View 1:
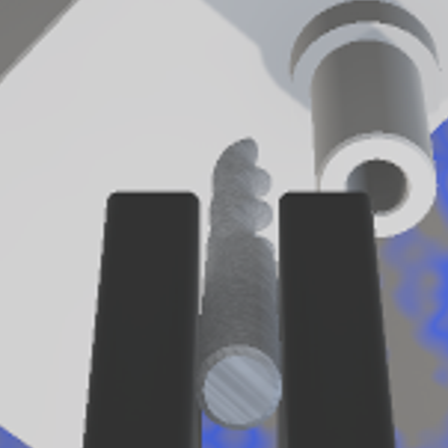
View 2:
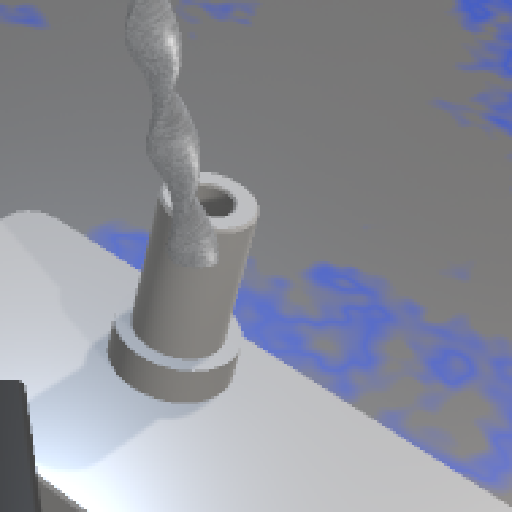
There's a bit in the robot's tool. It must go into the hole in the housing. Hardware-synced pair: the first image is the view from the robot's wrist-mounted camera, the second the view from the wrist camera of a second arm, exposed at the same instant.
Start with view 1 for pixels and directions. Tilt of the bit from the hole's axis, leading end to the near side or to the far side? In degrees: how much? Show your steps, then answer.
If it were straight, the bit would be seen about 30° from end-on
It's seen about 11° from end-on
Its back end leans 30 - 11 = 19° to the near side, so its leading end points to the far side
Answer: far side, 19°
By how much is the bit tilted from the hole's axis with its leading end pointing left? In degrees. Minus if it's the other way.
+1
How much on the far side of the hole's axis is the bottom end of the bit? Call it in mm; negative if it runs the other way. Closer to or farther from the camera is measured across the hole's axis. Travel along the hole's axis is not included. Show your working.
View 1: leading end at [242, 165], hole at [376, 187]
View 2: leading end at [194, 260], hole at [209, 199]
Let g be the gap along the axis, d the offset away from view 1's camera, and s the offset to the right in view 1
s ≈ -12.5 mm
In view 1 it looks -3.3 mm out along the axis: 0.51 g + 0.86 d + 0.05 s = -3.3
In view 2 it looks -6.7 mm out along the axis: 0.82 g + 0.16 d + 0.55 s = -6.7
Solving: g = 0.9 mm, d = -3.7 mm
Answer: -3.7
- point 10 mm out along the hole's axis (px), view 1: [382, 244]
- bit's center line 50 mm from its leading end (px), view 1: [240, 297]
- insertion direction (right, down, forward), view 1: [0.00, -0.38, 0.93]
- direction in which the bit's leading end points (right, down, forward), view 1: [0.00, -0.05, 1.00]
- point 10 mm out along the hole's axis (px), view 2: [227, 128]
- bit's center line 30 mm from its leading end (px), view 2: [150, 27]
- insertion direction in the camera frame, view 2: [-0.09, 0.82, 0.57]
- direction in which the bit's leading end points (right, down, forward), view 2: [0.24, 0.81, 0.54]
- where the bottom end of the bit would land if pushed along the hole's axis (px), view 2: [192, 267]
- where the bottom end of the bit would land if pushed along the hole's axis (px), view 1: [242, 160]
